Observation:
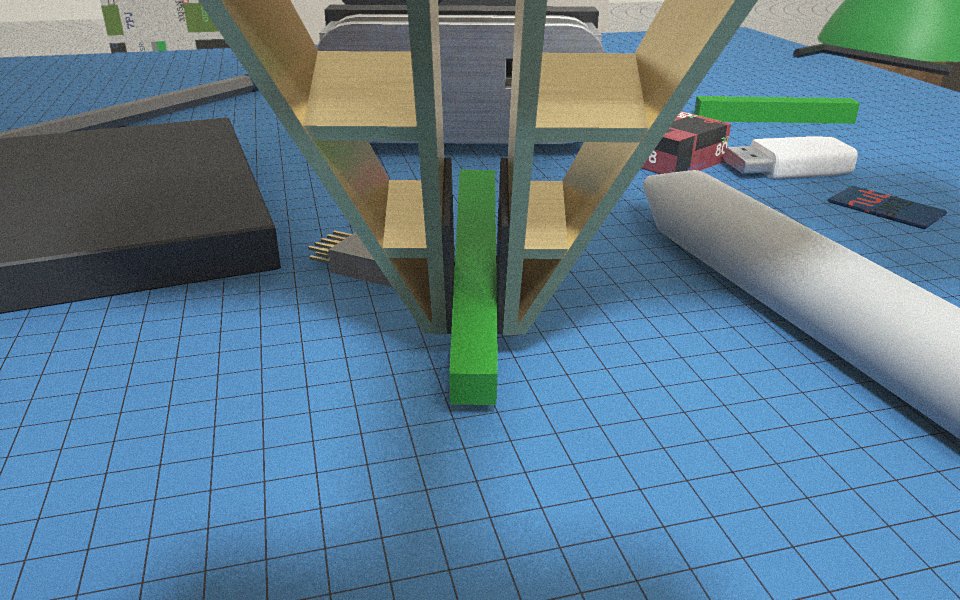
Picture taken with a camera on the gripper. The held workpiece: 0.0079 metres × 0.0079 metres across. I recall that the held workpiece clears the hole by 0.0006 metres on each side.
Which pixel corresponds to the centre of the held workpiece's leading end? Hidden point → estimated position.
(477, 184)
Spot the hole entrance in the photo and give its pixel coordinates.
(520, 73)
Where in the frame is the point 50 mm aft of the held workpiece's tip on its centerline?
(474, 343)
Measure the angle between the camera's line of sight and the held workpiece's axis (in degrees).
34 degrees
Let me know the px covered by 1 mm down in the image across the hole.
3.2
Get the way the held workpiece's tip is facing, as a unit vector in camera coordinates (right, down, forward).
[0.01, -0.68, 0.73]
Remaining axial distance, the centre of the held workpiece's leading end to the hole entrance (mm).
Can't tell exactly when looking along the axis: about 73 to 99 mm. A side view would settle it.
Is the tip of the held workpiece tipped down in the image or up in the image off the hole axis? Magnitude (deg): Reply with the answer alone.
up, 14 degrees
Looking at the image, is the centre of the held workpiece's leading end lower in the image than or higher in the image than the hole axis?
lower
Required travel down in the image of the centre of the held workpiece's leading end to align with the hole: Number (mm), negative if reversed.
-6.6
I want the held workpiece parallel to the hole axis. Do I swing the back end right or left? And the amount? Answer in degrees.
right, 1 degree
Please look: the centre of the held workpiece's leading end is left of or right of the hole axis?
left
